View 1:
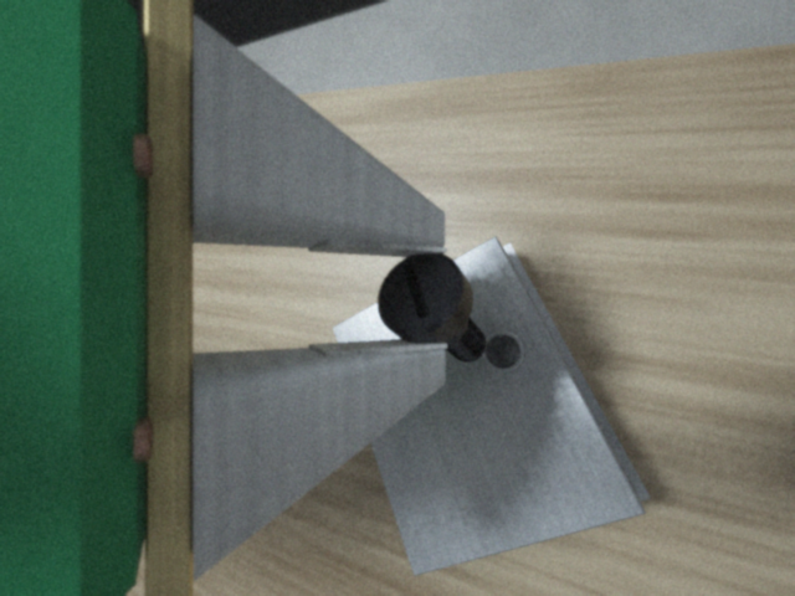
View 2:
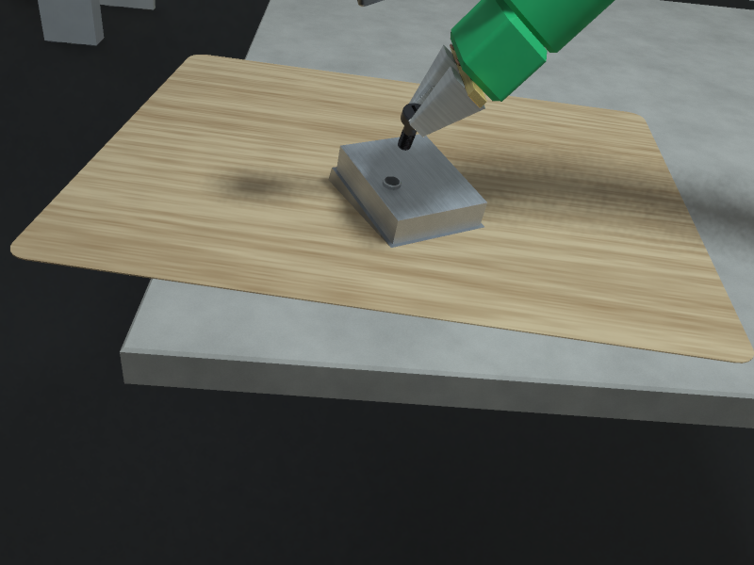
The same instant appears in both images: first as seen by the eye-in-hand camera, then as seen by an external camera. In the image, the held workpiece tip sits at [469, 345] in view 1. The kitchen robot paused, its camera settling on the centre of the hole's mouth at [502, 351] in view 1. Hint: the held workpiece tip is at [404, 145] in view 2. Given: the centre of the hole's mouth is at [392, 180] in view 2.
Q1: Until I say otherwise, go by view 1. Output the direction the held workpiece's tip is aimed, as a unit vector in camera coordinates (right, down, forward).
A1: [0.46, 0.42, 0.78]
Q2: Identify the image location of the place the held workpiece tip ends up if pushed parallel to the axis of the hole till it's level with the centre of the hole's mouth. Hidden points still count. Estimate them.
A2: [493, 351]
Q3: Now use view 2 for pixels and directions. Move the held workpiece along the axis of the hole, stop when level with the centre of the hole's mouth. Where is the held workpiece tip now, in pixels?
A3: [396, 181]
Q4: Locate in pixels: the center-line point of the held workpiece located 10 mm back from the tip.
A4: [407, 136]
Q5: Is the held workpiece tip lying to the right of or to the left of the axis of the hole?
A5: Right
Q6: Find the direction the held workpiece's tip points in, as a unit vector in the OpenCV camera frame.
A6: [-0.22, 0.50, 0.84]
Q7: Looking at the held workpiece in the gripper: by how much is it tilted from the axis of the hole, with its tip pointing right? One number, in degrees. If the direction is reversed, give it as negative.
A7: -6
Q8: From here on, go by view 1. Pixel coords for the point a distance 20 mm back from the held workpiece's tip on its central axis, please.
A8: [441, 316]
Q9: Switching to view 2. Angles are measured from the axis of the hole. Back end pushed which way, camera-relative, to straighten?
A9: Away from the camera.
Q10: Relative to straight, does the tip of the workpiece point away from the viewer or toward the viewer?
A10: away
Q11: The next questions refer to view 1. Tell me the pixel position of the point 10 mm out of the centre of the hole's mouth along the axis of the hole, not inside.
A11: [496, 349]
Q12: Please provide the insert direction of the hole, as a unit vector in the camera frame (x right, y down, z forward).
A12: [0.43, 0.17, 0.88]
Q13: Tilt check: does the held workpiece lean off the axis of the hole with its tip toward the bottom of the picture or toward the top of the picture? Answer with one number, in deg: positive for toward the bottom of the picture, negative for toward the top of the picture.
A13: 16
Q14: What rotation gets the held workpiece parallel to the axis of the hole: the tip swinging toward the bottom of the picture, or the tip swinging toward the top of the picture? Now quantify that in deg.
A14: 16° up
